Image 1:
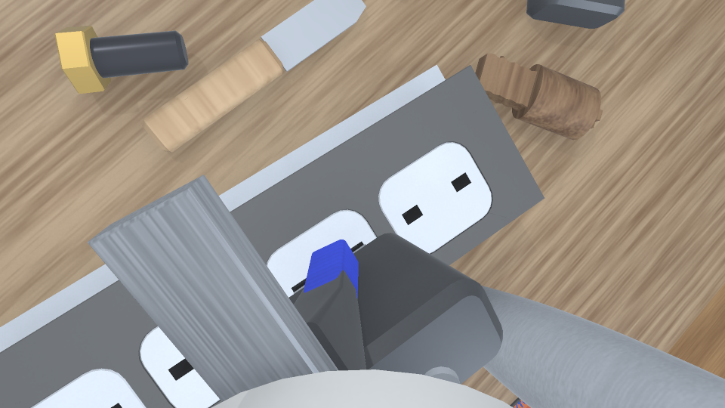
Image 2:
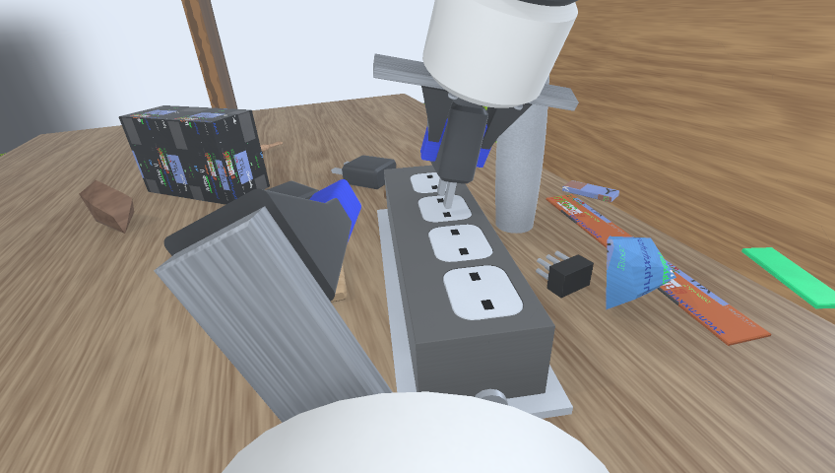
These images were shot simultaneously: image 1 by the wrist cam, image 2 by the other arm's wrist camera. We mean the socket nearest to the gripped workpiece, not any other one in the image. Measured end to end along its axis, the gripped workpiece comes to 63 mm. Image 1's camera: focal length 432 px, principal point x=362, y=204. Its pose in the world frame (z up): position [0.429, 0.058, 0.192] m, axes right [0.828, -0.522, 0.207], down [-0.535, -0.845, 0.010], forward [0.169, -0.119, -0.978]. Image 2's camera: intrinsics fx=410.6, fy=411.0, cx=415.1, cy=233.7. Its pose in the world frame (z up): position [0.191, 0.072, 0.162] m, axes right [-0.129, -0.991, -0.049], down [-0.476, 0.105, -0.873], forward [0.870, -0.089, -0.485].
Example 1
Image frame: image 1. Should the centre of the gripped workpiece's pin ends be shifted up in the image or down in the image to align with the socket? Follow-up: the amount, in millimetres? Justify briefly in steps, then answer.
Tip at x=332, y=272, socket at x=330, y=269
Gap along the axis ≈ 5.1 mm
Pushed straight in, it lands at x=330, y=269
Its miss has a component of 0.0 px down in the image
Scale that way ≈ 2.91 px/mm
Offset = 0.0 / 2.91 = 0.0 mm
Final answer: 0.0 mm
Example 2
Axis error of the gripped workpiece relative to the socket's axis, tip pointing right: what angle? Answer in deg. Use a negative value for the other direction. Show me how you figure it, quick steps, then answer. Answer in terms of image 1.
Tip at x=332, y=272
50 mm back along its center line: x=393, y=344
If it were straight, that would be at x=364, y=309
The difference has a component of 31.0 px right
At about 4.4 px/mm, that's 31.0 / 4.4 = 7.0 mm
Its tail end leans asin(7.0 / 50) = 8° that way, so its tip points left
Final answer: -8
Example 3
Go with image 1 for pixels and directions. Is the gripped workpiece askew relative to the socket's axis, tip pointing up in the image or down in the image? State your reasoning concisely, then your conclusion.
Tip at x=332, y=272
50 mm back along its center line: x=393, y=344
If it were straight, that would be at x=364, y=309
The difference has a component of 38.3 px down in the image
At about 4.51 px/mm, that's 38.3 / 4.51 = 8.5 mm
Its tail end leans asin(8.5 / 50) = 10° that way, so its tip points up in the image
Final answer: Up
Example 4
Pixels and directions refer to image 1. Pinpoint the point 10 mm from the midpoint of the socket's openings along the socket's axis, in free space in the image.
x=334, y=274
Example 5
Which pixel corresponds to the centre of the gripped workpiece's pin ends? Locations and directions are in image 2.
x=443, y=200
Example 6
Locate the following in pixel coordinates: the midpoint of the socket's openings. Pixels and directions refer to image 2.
x=443, y=207
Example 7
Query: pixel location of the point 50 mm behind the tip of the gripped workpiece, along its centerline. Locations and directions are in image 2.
x=459, y=123
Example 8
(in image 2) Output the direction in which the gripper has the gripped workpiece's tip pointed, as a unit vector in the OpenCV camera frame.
[-0.17, 0.89, 0.43]
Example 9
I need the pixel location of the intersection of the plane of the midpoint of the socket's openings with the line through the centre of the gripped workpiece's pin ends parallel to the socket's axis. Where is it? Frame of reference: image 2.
x=443, y=207
